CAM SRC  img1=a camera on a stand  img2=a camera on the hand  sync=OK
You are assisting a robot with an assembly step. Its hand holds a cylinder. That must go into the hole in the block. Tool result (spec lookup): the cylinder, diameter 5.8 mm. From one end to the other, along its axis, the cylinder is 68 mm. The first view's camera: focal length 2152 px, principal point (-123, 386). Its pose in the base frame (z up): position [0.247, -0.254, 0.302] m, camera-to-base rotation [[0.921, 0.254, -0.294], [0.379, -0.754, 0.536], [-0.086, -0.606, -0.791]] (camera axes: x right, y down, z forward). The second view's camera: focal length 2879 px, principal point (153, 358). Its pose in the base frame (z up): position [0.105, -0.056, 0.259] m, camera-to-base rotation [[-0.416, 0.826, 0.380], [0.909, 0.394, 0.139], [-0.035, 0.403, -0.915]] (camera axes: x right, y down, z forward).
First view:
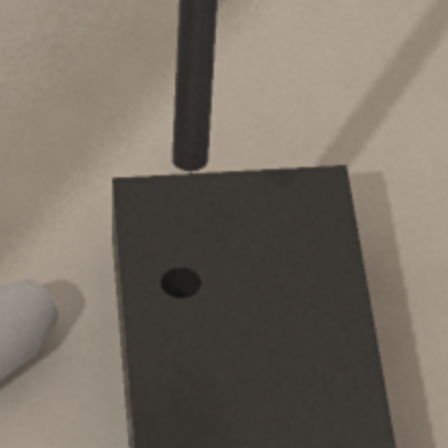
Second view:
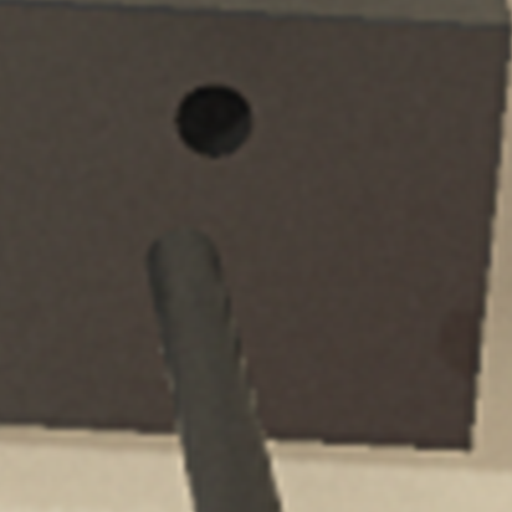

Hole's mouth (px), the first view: (180, 282)
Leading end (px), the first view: (190, 159)
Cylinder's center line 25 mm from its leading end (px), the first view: (196, 32)
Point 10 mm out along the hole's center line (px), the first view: (182, 244)
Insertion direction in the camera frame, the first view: [0.09, 0.61, 0.79]
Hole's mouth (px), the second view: (214, 120)
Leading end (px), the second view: (182, 261)
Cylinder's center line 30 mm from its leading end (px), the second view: (220, 432)
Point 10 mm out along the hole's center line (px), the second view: (212, 159)
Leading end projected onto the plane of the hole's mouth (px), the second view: (191, 125)
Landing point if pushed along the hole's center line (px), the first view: (184, 291)
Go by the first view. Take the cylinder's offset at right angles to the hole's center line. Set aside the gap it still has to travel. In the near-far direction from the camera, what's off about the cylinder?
It's too near the camera.
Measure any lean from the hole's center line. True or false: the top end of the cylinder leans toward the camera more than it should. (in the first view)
False
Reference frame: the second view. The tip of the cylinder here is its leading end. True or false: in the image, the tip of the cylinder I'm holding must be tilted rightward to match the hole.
True
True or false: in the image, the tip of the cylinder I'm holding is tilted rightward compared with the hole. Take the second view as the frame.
False
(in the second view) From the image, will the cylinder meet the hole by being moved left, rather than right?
No
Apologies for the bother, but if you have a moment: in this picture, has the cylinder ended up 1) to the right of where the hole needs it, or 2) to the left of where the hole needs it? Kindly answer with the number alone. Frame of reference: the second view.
2
